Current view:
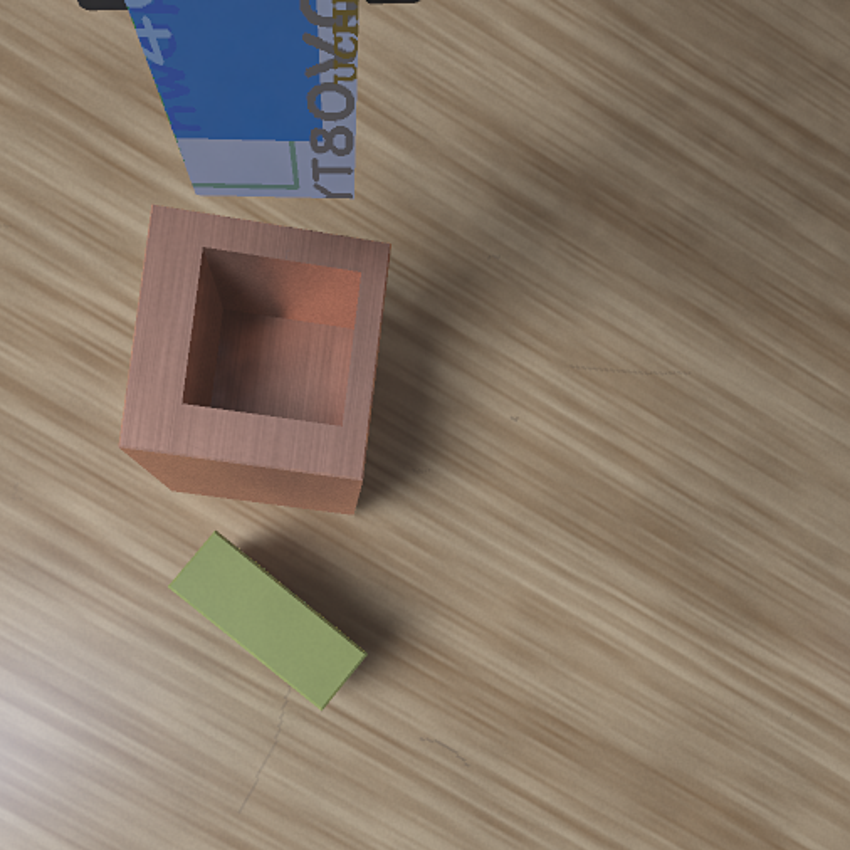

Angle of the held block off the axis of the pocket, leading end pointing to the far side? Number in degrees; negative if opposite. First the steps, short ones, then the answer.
If it were straight, the held block would be seen about 46° from end-on
It's seen about 44° from end-on
Its top leans 46 - 44 = 2° to the near side, so its leading end points to the far side
Final answer: 2
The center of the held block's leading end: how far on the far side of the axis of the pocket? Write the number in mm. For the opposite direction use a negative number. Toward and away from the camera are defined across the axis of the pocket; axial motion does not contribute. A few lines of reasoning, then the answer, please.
Leading end at (276, 120), pocket at (272, 336)
Gap along the axis ≈ 19.2 mm
Pushed straight in, it lands at (286, 221)
Its miss has a component of 113.3 px to the far side
Scale that way ≈ 5.19 px/mm
Offset = 113.3 / 5.19 = 21.8 mm
Final answer: 21.8
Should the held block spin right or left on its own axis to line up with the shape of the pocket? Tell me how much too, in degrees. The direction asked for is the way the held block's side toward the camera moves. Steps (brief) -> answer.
Across its leading end, its midline runs from (200, 118) to (351, 122)
Matched to the pocket, that would run from (200, 109) to (350, 131)
So it's rolled about 7° right
Final answer: left, 7°
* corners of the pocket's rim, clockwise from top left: (202, 246), (361, 272), (342, 426), (181, 403)
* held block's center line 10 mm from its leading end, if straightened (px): (268, 43)
